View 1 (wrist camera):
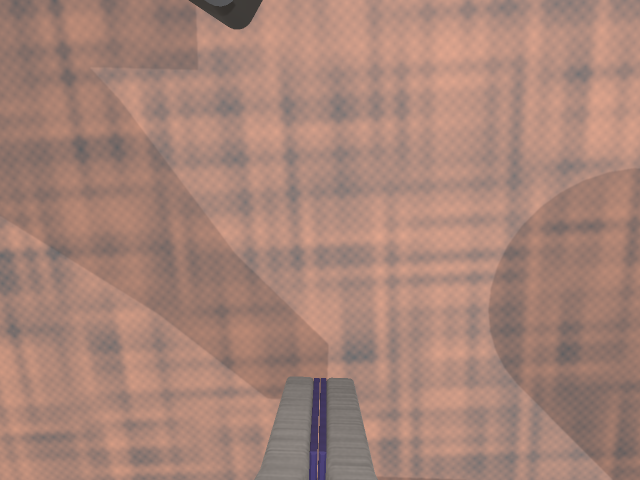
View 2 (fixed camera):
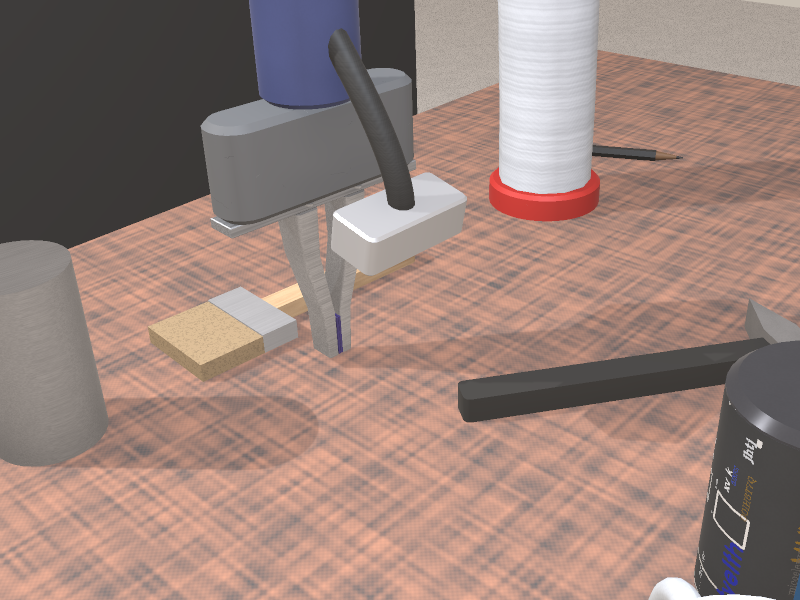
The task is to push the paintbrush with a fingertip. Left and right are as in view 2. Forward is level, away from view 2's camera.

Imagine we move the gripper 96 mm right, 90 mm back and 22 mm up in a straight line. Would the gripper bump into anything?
No
